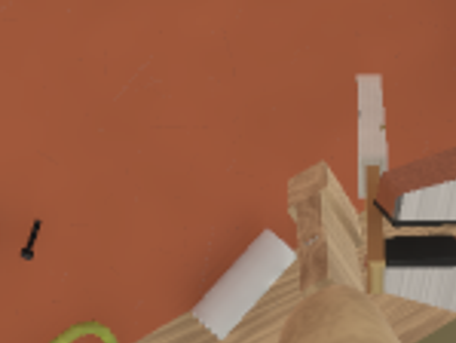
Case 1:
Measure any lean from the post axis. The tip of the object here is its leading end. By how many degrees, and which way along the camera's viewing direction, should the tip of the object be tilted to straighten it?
4° toward the camera

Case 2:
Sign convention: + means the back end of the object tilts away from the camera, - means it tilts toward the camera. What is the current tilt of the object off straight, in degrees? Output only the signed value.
-4

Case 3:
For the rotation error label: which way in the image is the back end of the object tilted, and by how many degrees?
Right, 5°

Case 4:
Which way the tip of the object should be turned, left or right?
It should be turned to the right.

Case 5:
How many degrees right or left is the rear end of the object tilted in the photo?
5° right.

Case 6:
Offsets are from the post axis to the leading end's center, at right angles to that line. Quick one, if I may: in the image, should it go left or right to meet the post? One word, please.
right

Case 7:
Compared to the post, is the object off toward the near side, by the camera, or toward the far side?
Toward the near side, 24.7 mm.

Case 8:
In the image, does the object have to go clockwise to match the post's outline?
Yes.

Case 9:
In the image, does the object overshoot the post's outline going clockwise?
No.

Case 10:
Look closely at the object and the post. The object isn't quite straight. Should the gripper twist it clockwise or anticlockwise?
clockwise
